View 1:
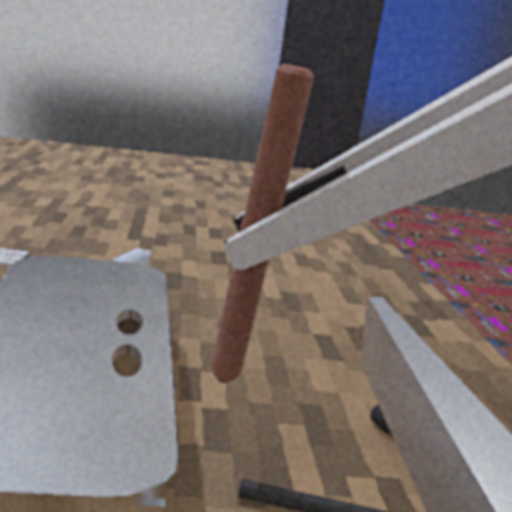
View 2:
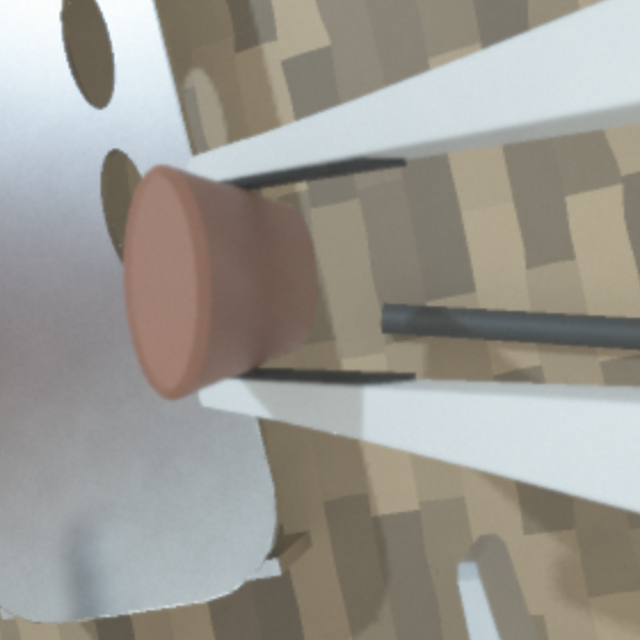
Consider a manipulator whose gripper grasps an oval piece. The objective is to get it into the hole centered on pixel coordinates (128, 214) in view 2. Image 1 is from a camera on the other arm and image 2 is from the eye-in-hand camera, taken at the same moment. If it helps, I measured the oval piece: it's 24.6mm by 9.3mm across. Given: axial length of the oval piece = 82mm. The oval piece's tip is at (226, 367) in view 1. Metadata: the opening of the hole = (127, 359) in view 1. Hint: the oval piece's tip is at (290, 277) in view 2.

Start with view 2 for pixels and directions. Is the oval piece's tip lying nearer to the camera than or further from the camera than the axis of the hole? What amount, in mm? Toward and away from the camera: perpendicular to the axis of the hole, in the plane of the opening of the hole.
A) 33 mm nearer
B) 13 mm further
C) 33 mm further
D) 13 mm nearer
A

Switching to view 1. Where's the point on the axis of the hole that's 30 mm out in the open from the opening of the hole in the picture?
(133, 268)

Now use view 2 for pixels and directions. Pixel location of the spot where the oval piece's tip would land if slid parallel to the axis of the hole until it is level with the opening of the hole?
(302, 276)

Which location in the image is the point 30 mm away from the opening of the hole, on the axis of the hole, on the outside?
(60, 206)

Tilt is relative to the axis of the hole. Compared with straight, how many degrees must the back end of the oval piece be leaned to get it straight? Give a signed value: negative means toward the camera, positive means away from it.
+5°

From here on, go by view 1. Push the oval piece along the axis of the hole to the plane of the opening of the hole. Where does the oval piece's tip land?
(222, 394)

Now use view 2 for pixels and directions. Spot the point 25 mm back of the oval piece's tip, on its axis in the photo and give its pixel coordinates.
(263, 278)

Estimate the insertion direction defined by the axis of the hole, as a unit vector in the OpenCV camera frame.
[0.40, -0.04, 0.92]

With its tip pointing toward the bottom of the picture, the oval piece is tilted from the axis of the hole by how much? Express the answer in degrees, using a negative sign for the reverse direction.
0

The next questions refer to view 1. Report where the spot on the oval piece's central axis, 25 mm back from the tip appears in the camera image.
(245, 286)

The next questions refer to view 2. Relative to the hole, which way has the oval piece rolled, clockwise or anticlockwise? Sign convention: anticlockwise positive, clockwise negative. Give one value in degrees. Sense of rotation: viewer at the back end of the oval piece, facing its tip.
-11

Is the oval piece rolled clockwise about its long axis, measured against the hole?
Yes

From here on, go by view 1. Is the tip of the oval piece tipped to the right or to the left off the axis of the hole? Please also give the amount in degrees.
5 degrees left

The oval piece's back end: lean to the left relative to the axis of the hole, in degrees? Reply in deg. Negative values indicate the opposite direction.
-5
